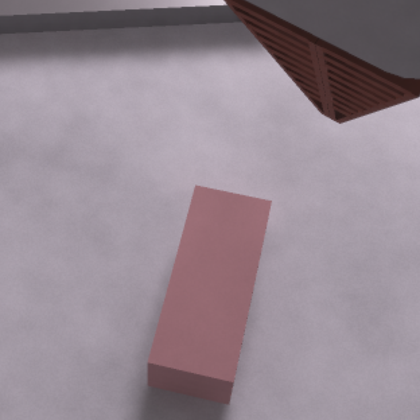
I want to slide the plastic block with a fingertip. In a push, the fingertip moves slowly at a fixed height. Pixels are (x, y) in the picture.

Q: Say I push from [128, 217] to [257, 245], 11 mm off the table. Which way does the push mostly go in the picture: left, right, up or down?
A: right

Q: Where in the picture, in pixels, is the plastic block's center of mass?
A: [211, 290]

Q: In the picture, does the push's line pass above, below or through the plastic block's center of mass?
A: Above it

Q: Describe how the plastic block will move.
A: It slides, and turns clockwise by about 45° (seen from above).
